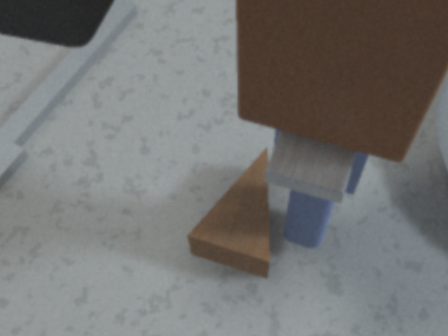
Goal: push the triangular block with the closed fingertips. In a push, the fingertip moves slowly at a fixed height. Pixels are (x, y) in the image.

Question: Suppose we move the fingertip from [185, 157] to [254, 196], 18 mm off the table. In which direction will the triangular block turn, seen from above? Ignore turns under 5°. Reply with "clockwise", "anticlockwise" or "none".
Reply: clockwise

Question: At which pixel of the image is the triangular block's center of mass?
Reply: [242, 222]

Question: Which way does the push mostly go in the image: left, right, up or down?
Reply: right
